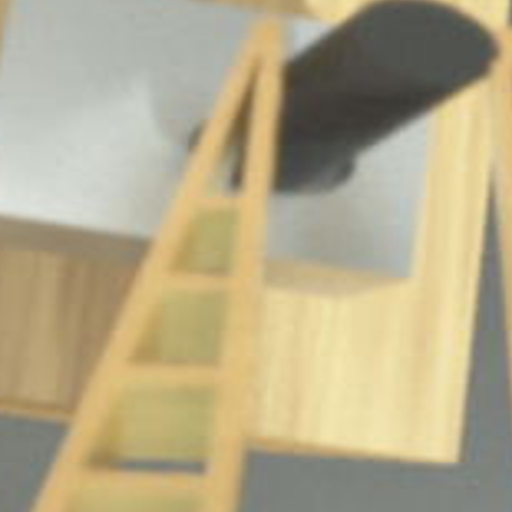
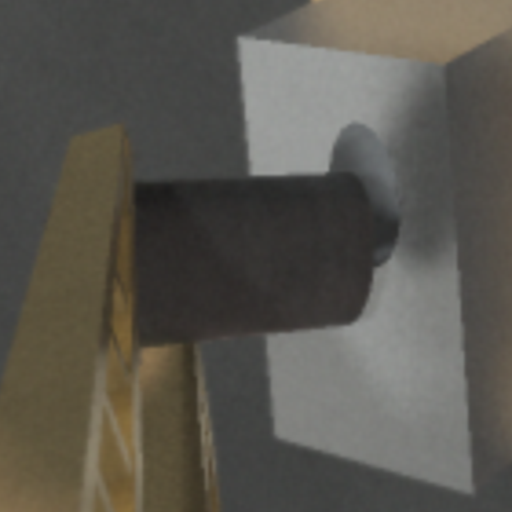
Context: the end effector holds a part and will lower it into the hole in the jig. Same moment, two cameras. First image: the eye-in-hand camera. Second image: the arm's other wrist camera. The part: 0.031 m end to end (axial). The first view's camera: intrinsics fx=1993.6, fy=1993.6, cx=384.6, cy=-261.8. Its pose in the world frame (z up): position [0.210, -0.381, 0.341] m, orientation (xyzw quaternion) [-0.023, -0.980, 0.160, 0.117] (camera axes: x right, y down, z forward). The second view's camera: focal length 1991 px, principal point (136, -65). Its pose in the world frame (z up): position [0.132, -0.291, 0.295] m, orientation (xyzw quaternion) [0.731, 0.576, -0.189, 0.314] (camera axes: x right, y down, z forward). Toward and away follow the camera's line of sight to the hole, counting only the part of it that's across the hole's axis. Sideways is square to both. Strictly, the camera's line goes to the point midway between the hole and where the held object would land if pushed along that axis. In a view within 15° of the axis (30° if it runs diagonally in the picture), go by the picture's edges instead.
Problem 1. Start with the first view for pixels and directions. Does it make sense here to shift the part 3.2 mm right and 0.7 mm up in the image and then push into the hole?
Not yet. Tilt the part's tail end 17 degrees left and 10 degrees down in the image, pivoting on its leading end. Roll it 5 degrees clockwise, as seen from its tail end. Then make that move, and guide it straight in.
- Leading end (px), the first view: (258, 153)
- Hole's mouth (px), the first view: (283, 153)
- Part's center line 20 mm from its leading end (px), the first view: (363, 83)
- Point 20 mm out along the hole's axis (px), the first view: (324, 123)
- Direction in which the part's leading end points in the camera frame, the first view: [-0.49, 0.45, 0.75]
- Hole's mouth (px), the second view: (364, 195)
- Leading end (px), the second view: (346, 248)
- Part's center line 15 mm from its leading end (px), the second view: (218, 258)
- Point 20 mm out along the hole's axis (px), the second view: (232, 275)
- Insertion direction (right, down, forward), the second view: [0.64, -0.24, 0.73]
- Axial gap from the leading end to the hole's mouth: 5.0 mm
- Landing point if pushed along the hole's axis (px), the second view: (377, 229)
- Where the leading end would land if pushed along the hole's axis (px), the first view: (249, 160)
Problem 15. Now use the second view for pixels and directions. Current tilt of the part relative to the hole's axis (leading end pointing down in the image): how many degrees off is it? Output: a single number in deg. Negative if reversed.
20
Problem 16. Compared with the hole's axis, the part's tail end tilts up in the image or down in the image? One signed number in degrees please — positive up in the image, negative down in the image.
20
